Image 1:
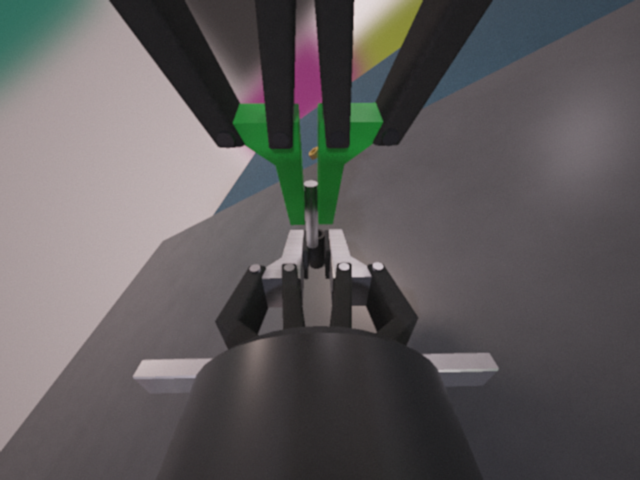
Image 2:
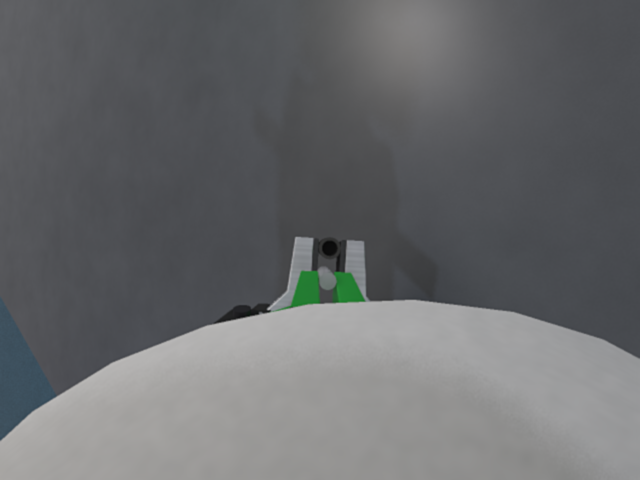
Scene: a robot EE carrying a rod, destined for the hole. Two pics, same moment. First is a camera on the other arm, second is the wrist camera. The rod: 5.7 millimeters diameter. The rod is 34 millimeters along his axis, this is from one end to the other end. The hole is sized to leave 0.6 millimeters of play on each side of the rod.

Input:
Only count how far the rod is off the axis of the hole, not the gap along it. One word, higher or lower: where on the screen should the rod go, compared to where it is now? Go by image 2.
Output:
higher
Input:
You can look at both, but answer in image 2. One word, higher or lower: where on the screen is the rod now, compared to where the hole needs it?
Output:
lower
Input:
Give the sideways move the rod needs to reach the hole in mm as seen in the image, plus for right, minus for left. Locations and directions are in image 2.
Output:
+2.8 mm
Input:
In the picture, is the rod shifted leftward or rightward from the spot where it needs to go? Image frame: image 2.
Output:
It's shifted leftward.
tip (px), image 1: [312, 244]
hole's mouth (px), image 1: [316, 233]
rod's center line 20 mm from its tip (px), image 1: [311, 211]
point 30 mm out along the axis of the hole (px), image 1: [315, 183]
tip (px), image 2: [323, 273]
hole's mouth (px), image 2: [329, 248]
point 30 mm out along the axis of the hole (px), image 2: [334, 249]
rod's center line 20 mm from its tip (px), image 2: [325, 277]
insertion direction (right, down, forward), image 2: [-0.05, 0.03, 1.00]
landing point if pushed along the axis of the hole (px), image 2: [323, 272]
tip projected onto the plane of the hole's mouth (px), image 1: [312, 246]
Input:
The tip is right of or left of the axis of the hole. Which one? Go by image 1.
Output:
left
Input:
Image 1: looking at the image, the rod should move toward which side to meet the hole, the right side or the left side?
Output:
the right side
